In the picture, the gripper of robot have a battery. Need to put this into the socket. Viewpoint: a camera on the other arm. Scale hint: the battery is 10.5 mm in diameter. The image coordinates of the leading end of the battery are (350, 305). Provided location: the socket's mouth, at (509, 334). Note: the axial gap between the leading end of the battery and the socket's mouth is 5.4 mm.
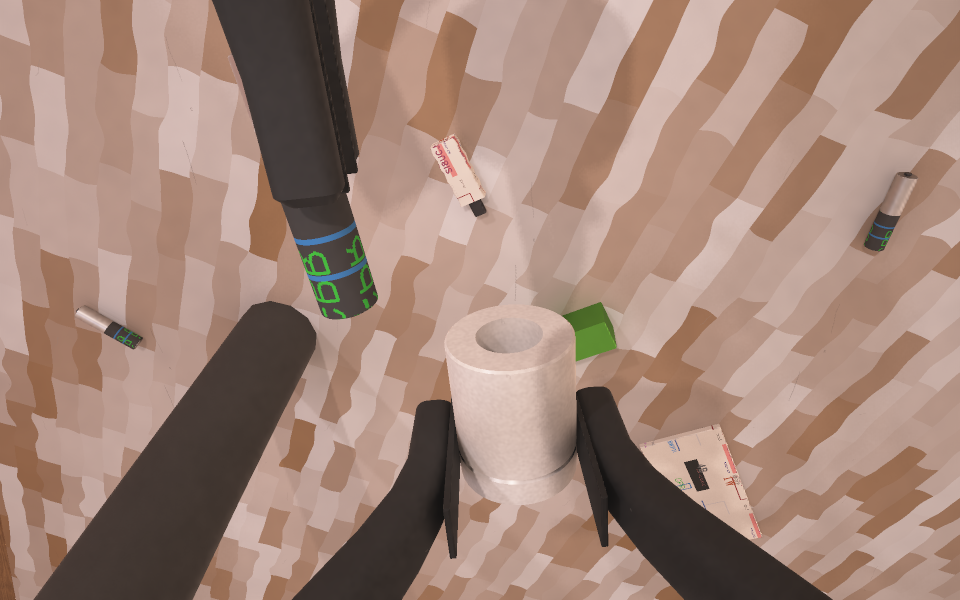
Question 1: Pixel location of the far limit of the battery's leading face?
(351, 294)

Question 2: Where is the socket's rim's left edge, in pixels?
(475, 339)

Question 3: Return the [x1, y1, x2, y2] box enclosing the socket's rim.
[475, 317, 543, 353]

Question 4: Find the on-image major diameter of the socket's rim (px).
68 px

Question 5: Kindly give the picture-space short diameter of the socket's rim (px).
35 px

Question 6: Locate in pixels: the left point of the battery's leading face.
(323, 312)

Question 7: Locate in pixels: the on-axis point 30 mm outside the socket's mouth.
(496, 166)

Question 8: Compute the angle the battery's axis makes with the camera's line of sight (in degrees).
66 degrees

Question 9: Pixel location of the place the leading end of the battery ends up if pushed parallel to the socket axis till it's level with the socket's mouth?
(356, 331)

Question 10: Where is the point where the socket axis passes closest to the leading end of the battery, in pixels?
(507, 307)

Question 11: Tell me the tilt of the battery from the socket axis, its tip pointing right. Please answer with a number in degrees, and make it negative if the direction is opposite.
6

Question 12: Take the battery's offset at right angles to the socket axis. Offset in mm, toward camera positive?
-9.6 mm

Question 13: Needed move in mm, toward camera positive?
9.6 mm

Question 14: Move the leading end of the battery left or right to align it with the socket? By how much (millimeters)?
Right, 27.2 mm

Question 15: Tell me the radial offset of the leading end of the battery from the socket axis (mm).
28.8 mm
